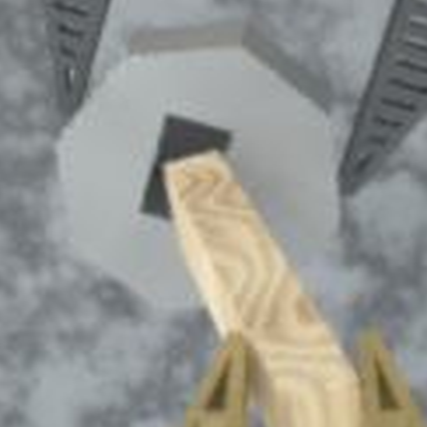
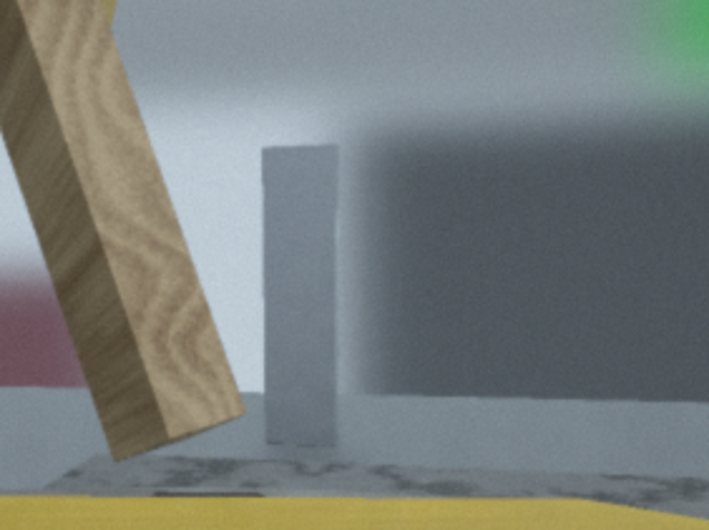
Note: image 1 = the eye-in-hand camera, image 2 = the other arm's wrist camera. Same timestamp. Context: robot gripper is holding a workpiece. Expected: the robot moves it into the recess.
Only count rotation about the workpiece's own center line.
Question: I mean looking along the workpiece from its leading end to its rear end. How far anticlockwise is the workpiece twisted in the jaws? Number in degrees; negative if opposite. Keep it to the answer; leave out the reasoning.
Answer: -7
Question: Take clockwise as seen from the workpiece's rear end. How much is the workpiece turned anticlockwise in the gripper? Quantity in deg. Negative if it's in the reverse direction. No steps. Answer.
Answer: 7
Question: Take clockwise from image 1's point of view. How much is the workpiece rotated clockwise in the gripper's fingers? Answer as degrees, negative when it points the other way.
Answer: -7
